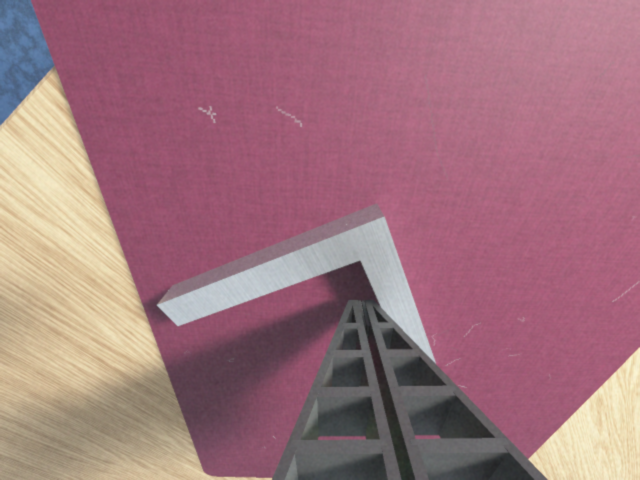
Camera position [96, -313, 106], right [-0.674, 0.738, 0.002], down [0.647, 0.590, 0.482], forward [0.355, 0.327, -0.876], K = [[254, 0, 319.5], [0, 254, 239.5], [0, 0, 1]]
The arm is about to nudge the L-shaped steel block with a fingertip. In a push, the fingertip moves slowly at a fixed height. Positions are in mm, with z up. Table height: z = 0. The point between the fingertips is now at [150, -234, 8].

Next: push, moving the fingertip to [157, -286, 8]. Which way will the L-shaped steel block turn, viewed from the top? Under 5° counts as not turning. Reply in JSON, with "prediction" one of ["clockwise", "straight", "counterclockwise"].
{"prediction": "straight"}

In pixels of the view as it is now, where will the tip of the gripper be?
[272, 258]

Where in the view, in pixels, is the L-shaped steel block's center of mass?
[340, 296]
